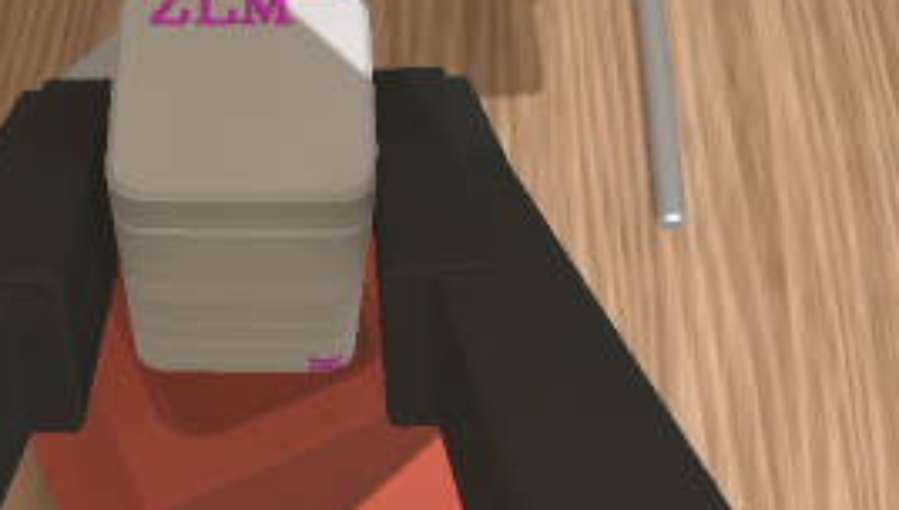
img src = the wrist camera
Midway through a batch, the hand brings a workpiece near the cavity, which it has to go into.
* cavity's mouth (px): (239, 302)
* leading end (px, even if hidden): (245, 277)
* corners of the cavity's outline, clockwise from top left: (103, 258), (292, 182), (383, 346), (182, 432)
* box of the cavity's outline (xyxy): [103, 182, 383, 432]
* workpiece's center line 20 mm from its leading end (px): (243, 195)
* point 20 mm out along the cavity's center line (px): (226, 226)
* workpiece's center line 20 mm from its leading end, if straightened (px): (232, 194)
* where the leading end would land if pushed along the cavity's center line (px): (251, 312)

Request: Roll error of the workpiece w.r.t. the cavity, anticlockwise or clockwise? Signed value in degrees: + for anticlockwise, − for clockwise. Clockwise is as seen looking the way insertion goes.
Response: -24

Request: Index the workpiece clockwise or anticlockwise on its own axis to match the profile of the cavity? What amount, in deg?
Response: 24° anticlockwise

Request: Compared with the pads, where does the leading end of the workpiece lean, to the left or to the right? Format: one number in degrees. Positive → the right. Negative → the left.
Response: -4

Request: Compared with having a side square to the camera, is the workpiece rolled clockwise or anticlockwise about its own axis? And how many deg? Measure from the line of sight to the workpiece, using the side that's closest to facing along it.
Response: 1° clockwise

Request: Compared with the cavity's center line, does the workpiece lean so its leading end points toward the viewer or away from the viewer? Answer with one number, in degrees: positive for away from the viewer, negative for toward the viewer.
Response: 1

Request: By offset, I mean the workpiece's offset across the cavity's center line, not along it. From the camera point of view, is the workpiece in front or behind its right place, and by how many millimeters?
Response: In front, 1.7 mm

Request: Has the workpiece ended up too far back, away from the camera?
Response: No

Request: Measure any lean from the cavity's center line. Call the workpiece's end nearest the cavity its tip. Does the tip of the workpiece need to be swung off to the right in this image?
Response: Yes.

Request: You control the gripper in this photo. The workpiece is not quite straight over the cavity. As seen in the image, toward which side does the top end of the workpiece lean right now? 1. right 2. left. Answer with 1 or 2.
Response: 1
